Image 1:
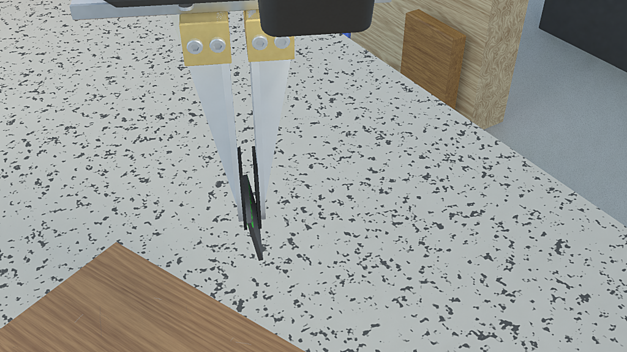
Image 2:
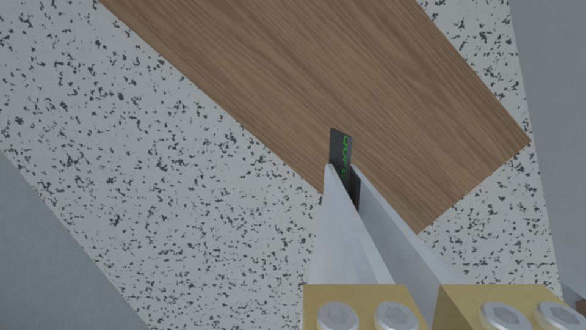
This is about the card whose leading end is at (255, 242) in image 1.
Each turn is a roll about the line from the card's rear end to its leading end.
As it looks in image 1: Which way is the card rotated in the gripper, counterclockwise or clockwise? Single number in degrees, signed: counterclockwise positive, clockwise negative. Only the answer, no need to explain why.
9
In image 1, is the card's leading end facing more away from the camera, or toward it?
toward
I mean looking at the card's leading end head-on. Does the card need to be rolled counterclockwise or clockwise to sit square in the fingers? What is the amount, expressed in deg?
clockwise, 9°
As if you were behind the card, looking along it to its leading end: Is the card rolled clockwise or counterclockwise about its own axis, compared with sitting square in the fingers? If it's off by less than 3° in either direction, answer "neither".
clockwise
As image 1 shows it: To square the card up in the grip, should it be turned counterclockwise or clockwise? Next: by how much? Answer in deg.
clockwise, 9°
